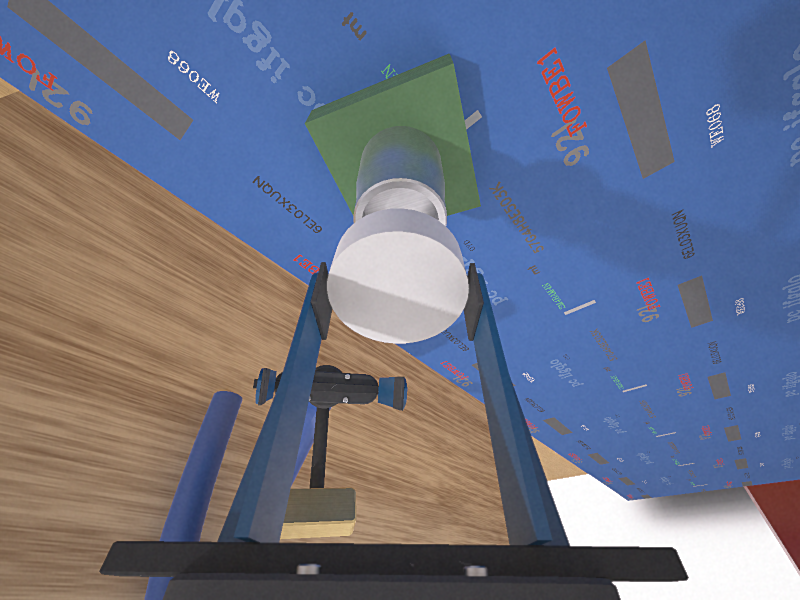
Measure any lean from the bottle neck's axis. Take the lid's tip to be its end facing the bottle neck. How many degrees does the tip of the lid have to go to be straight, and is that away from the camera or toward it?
8°, toward the camera
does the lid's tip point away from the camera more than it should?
yes
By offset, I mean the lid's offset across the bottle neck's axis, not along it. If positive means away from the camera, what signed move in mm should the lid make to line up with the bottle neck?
+8.3 mm
